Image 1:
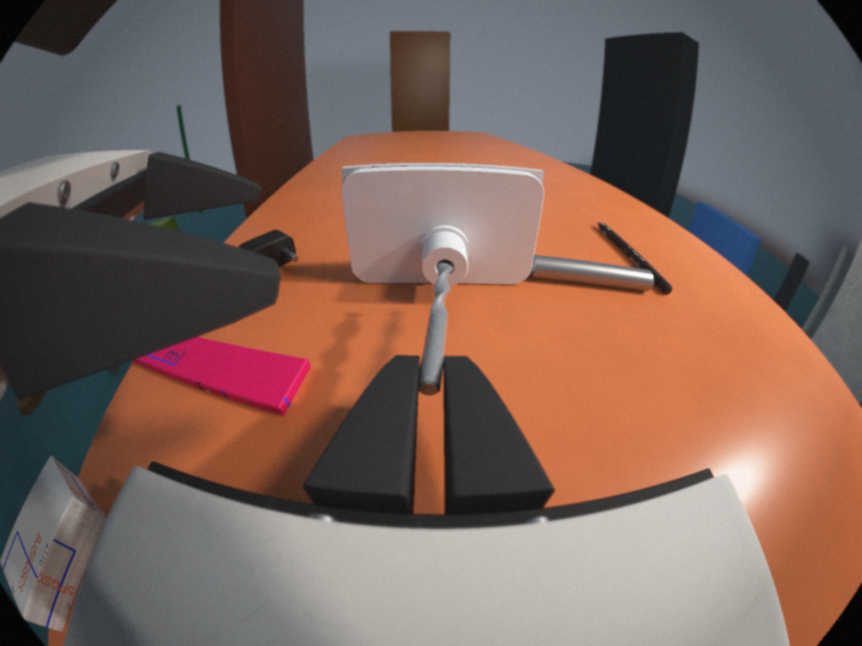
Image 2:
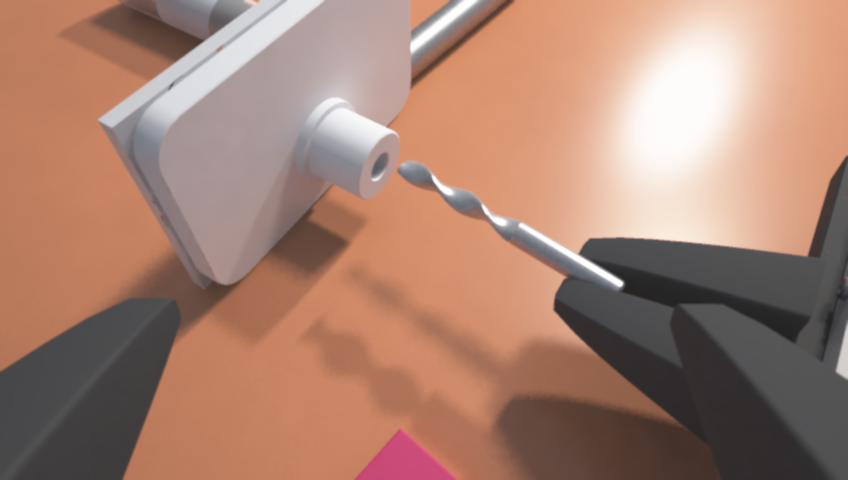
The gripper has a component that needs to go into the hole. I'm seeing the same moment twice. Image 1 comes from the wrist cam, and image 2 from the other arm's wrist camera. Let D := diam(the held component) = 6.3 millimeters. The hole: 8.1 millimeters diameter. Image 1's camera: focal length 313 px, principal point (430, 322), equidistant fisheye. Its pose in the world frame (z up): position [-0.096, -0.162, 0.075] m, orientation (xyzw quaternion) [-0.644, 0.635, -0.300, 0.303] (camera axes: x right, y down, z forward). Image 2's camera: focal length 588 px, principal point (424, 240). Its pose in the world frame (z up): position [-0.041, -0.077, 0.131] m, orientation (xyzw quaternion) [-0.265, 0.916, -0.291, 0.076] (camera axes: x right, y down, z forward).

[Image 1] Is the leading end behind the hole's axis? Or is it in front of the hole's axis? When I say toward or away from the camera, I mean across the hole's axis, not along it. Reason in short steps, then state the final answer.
Image 1: leading end at (445, 266), hole at (445, 267)
Image 2: leading end at (403, 166), hole at (380, 166)
Let g be the gap along the axis, d the offset away from image 1's camera, and s the offset to the right in image 1
s ≈ 0.2 mm
In image 1 it looks -0.4 mm out along the axis: 0.49 g + 0.87 d = -0.4
In image 2 it looks 5.7 mm out along the axis: 0.91 g + 0.35 d + 0.21 s = 5.7
Solving: g = 8.2 mm, d = -5.1 mm
Final answer: In front
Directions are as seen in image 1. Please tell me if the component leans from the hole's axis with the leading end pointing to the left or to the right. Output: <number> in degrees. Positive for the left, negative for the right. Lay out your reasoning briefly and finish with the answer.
Leading end at (445, 266)
50 mm back along its center line: (433, 350)
If it were straight, that would be at (449, 350)
The difference has a component of 15.8 px to the left
At about 3.42 px/mm, that's 15.8 / 3.42 = 4.6 mm
Its back end leans asin(4.6 / 50) = 5° that way, so its leading end points to the right
Final answer: -5
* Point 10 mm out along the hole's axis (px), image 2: (410, 181)
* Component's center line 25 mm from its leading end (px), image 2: (479, 211)
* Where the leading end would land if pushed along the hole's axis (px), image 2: (379, 154)
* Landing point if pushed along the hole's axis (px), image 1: (445, 257)
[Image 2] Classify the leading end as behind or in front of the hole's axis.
In front
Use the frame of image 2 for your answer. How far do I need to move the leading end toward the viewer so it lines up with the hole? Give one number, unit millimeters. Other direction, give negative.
-4.2
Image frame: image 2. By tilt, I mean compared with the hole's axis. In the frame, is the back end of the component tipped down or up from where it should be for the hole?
down
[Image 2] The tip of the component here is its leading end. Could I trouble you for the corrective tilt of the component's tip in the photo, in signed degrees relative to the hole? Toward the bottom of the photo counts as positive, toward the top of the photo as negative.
+4°
